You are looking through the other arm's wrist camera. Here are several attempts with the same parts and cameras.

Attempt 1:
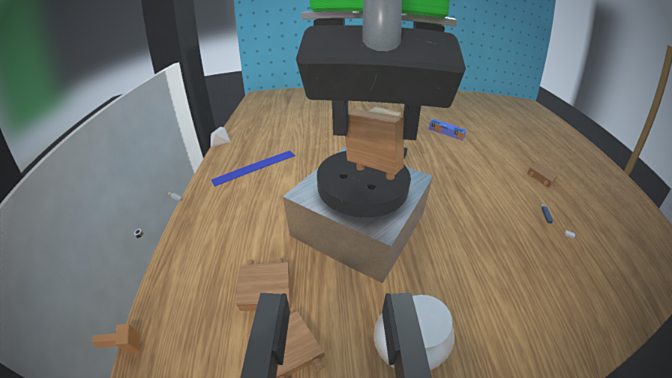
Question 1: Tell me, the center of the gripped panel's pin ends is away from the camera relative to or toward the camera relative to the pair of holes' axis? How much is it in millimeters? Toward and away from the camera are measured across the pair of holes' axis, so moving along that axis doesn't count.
11 mm toward
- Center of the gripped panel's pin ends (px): (375, 173)

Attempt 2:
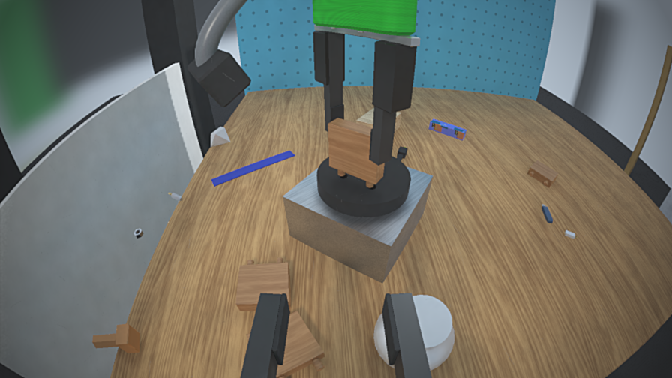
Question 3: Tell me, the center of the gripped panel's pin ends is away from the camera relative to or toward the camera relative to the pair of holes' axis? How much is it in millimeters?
4 mm toward
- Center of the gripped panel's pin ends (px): (355, 179)

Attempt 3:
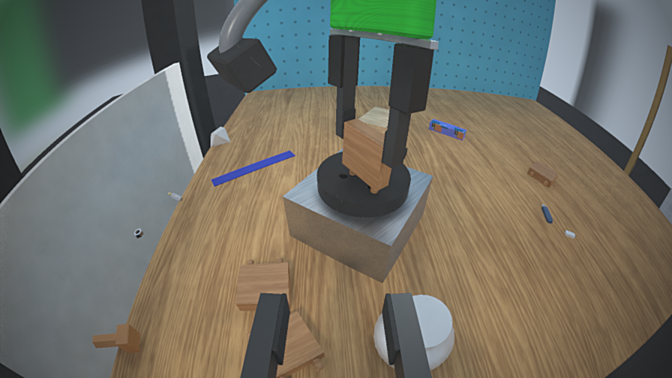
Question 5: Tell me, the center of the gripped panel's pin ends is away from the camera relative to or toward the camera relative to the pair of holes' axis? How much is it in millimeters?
3 mm toward
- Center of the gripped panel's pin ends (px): (363, 182)
